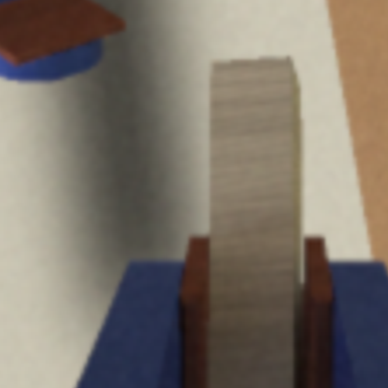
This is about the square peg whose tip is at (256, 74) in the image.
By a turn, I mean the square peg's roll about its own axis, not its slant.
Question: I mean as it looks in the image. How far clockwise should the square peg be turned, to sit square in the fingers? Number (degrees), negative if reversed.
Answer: 8
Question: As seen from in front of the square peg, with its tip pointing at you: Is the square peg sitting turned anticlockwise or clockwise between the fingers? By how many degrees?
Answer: 8° clockwise
